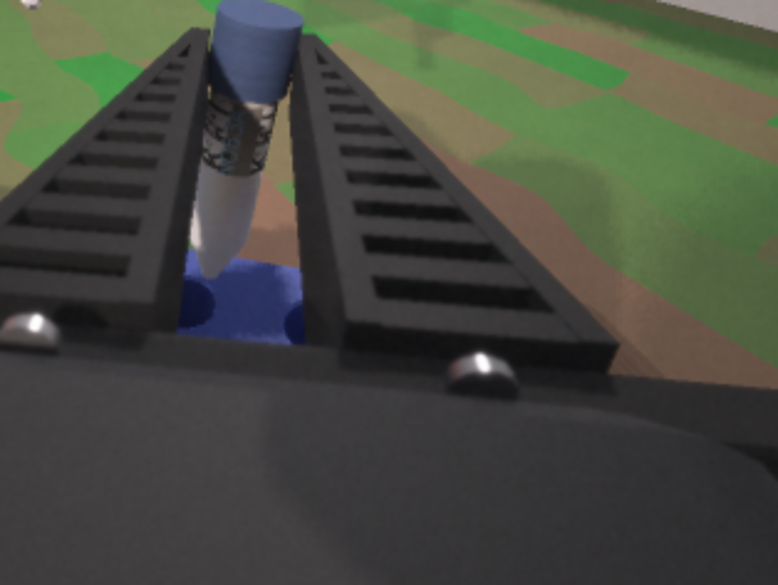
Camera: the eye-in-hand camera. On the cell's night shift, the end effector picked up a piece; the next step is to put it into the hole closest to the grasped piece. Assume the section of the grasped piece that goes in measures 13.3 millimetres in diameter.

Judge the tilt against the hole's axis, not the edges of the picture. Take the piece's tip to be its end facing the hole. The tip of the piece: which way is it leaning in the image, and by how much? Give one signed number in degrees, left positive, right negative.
7°
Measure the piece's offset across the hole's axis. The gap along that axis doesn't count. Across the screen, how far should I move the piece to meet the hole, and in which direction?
5.8 mm to the left
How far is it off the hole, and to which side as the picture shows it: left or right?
5.8 mm to the right
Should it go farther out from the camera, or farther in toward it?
Farther in toward the camera, 3.7 mm.
